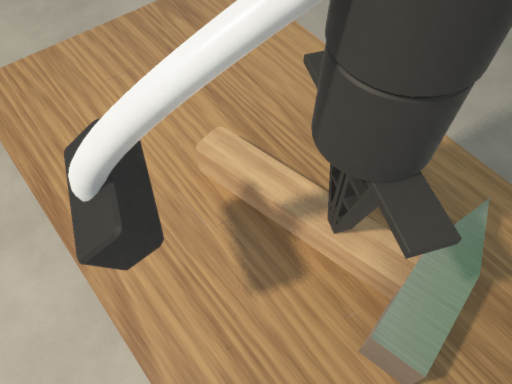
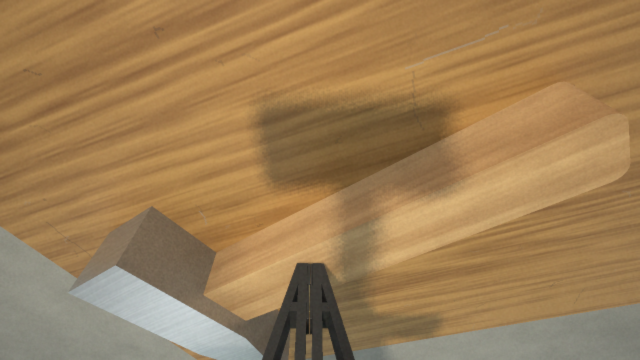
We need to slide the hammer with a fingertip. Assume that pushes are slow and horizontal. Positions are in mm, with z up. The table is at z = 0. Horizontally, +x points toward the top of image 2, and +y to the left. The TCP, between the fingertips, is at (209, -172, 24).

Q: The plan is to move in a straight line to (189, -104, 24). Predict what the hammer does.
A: It slides, and turns counterclockwise by about 25° (seen from above).

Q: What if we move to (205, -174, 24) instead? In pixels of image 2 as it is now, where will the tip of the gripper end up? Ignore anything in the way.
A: (317, 277)

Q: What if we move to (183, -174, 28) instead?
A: (316, 311)

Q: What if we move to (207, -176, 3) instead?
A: (321, 235)
